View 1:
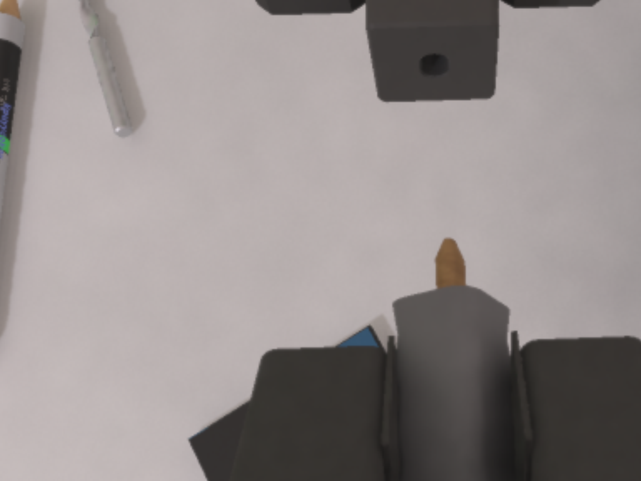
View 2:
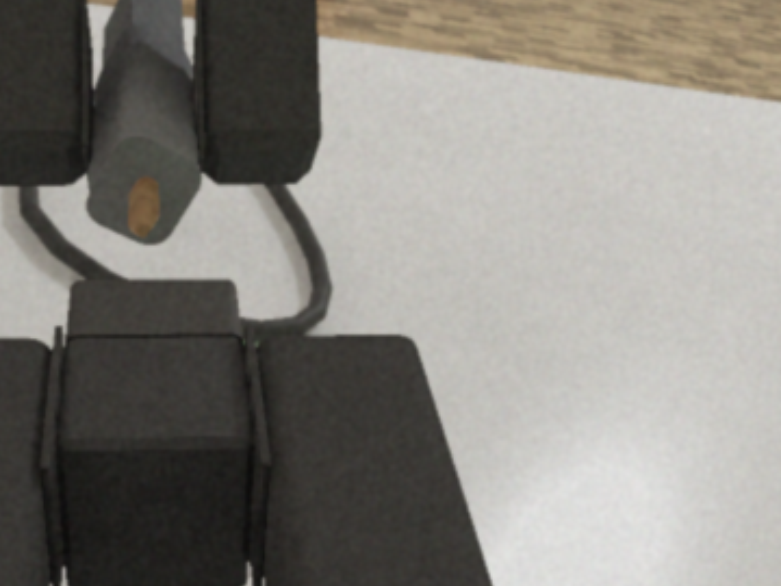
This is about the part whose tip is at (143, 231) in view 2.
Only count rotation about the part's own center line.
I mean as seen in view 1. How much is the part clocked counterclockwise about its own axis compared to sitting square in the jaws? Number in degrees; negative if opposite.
29
